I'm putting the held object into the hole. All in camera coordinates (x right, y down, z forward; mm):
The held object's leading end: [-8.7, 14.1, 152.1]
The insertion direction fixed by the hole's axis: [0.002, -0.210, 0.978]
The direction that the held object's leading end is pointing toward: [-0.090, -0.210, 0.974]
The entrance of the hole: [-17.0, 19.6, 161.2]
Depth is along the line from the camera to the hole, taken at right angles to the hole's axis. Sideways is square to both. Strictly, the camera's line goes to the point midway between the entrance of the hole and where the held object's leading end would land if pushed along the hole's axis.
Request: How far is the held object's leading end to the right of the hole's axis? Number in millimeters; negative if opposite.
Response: +6.2
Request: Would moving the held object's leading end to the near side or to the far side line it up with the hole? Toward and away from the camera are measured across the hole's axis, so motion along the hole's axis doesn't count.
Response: far side
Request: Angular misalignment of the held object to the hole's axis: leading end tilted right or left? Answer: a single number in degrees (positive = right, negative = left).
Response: -5.1
